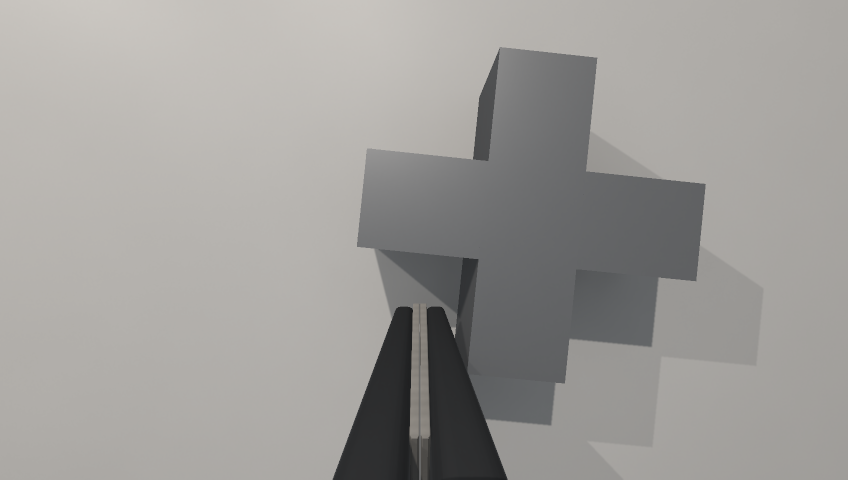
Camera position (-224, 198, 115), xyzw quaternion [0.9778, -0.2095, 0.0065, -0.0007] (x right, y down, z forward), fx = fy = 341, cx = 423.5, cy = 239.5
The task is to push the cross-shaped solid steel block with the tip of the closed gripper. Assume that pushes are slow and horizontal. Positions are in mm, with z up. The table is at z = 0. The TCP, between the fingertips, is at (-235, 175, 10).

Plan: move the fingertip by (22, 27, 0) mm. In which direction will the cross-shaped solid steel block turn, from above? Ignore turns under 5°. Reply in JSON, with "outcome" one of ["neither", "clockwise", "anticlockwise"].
{"outcome": "clockwise"}

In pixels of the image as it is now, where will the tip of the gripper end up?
(449, 214)

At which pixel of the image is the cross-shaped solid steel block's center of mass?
(515, 219)
